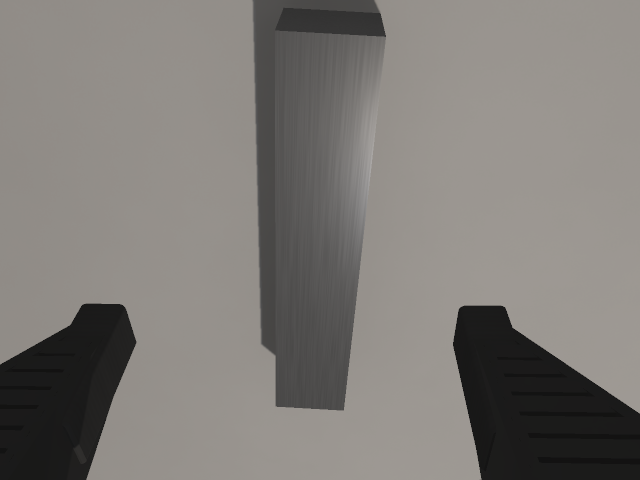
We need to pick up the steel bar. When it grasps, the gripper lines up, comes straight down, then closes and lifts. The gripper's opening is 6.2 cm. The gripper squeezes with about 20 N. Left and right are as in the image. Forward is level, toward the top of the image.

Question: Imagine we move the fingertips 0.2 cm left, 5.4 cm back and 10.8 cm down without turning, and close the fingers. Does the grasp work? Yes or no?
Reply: Yes
